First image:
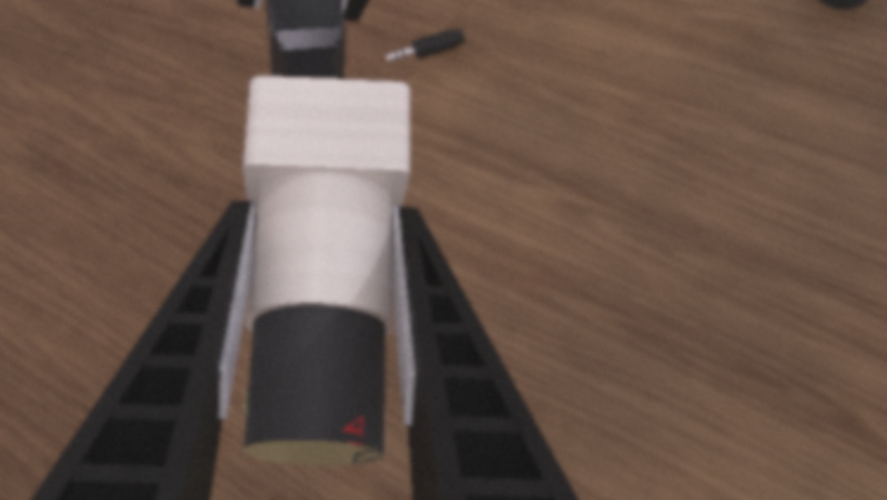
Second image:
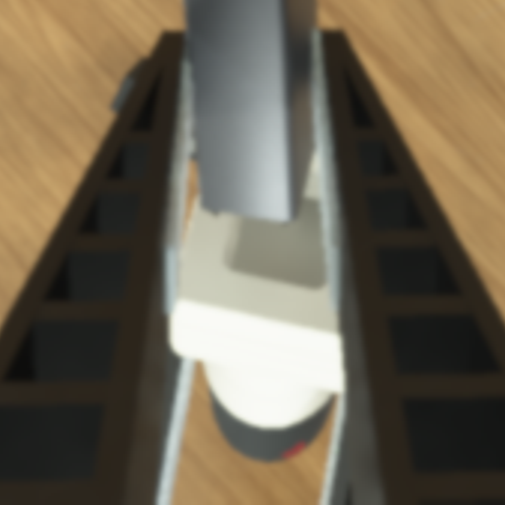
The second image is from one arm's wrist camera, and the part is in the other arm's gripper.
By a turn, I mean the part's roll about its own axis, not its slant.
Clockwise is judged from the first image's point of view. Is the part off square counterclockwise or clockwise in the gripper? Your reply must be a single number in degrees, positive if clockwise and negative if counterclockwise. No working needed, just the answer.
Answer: 0

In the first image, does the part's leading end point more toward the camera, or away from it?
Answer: away

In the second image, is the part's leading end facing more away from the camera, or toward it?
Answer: toward
